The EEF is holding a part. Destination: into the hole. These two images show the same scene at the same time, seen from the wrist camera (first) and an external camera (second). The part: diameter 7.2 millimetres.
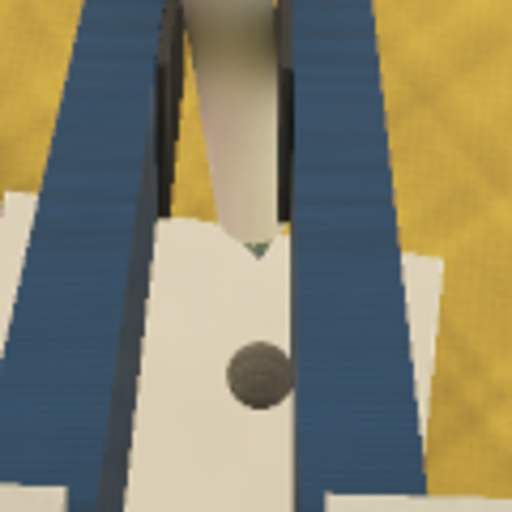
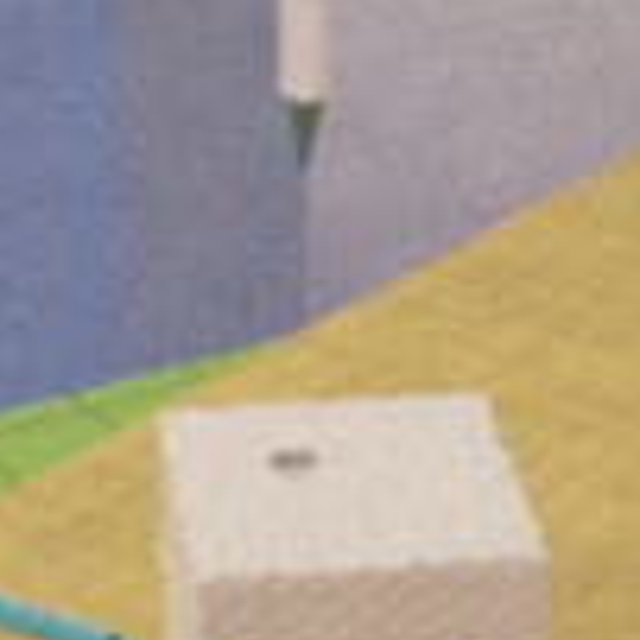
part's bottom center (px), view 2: x=304, y=172
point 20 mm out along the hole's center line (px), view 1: x=261, y=323
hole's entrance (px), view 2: x=293, y=460
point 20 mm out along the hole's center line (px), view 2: x=291, y=343
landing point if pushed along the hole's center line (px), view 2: x=307, y=459

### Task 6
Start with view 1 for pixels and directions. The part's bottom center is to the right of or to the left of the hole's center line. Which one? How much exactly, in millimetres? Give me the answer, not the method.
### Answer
0 mm

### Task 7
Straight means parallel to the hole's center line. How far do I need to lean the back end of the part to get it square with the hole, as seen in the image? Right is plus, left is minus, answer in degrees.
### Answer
3°

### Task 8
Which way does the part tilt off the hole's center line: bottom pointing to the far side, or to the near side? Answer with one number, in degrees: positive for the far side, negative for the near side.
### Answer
1

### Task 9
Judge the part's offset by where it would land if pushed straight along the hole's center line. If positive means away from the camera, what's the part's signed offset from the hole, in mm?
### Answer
-2 mm

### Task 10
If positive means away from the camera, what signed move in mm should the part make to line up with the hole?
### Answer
+2 mm
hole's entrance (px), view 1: x=260, y=375
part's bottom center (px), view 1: x=259, y=256
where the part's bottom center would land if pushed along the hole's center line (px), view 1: x=257, y=393
